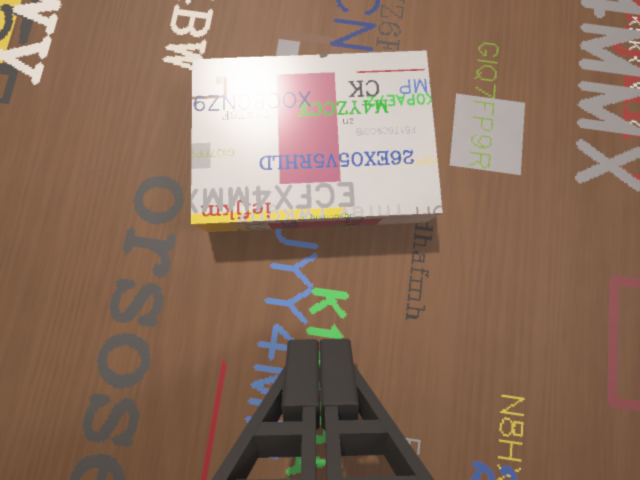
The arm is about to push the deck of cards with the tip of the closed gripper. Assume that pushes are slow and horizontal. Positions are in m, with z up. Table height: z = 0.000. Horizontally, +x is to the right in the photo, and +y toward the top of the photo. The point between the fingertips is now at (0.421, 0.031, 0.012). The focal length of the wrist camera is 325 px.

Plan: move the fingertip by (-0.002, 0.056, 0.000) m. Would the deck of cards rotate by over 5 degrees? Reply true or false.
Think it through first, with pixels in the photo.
The push goes from (319, 351) to (312, 188).
In the photo, it goes mostly up.
The center of mass is at (313, 144).
The push's line passes through the center of mass.
Pushing up, through the center of mass, slides it with almost no turn.
Answer: false
